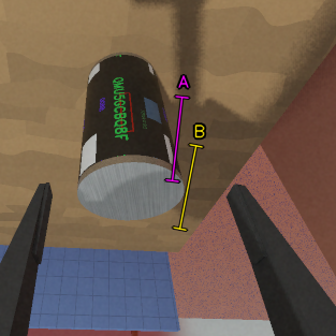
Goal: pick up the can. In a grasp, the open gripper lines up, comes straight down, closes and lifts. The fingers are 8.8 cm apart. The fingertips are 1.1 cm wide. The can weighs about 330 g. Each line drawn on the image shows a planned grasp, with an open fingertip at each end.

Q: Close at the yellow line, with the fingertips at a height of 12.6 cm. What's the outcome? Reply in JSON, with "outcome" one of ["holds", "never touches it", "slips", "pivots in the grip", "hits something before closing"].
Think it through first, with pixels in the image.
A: Open fingertips: (196, 145) and (179, 228)
Way in: clear.
Between the pads: nothing. They close 0.4 cm short of it.
Answer: {"outcome": "never touches it"}
